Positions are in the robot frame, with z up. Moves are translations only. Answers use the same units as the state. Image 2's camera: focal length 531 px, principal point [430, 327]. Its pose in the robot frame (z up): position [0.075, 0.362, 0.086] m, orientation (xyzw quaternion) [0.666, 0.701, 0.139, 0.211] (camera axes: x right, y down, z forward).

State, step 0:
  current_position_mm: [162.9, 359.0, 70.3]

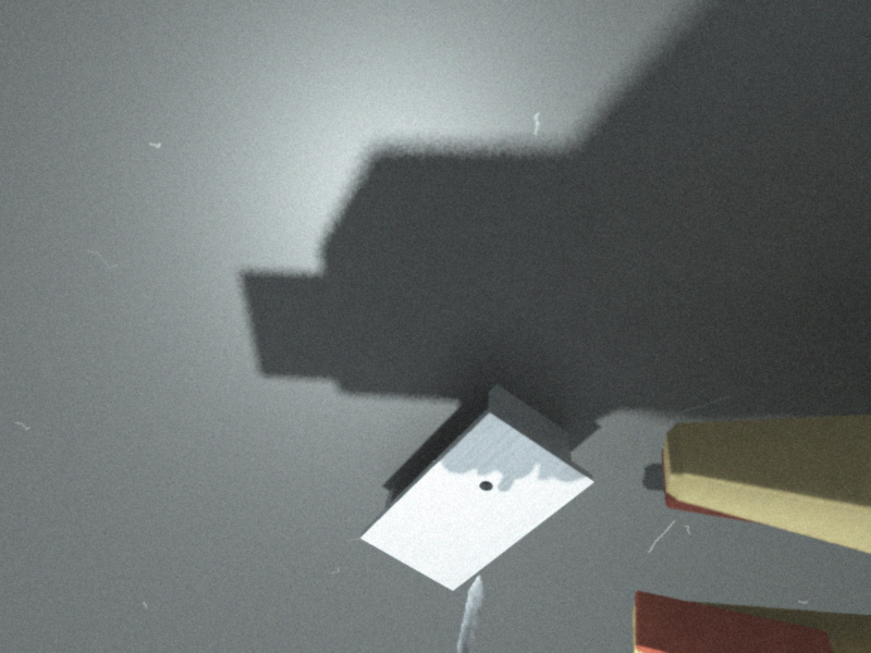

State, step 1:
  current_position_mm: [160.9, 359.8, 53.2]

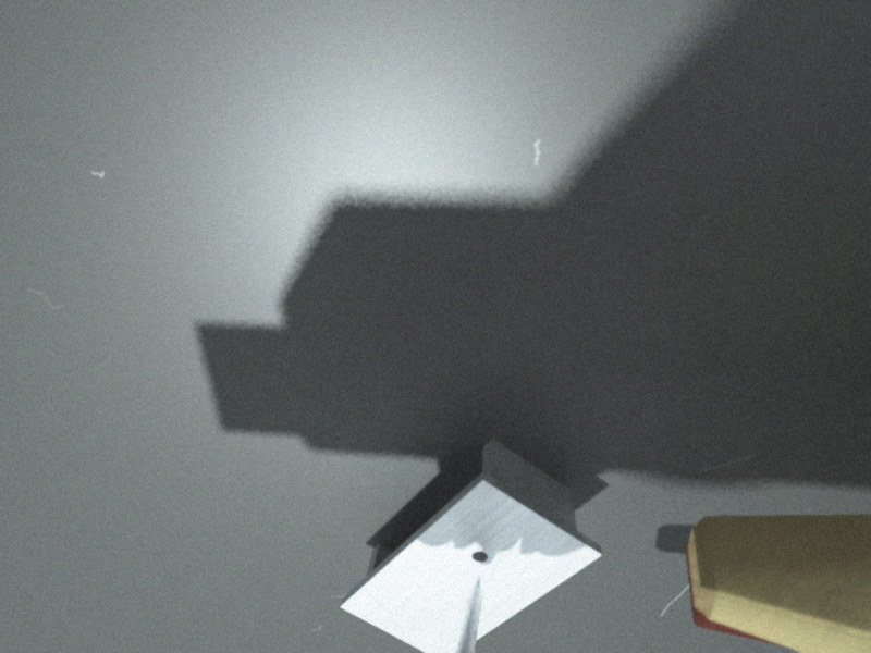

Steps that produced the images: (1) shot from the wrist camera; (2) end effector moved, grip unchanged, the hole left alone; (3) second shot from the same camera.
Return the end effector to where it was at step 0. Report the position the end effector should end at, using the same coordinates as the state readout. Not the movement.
[162.9, 359.0, 70.3]

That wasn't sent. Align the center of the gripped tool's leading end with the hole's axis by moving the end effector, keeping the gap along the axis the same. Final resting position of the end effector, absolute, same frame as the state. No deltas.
[158.4, 359.6, 53.2]
